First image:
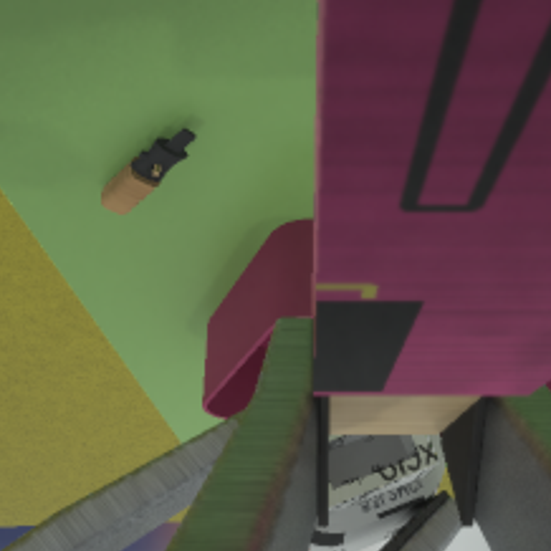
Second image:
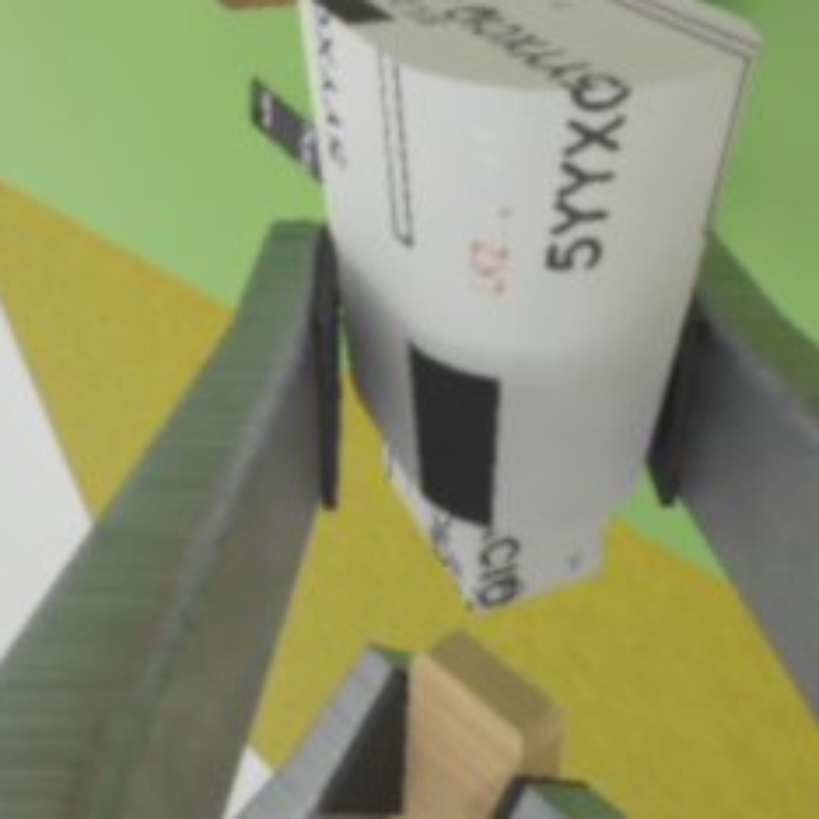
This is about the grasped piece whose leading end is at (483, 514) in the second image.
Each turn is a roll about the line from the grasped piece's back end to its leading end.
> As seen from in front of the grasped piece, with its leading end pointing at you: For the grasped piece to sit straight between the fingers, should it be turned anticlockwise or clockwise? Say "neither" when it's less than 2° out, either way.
Anticlockwise
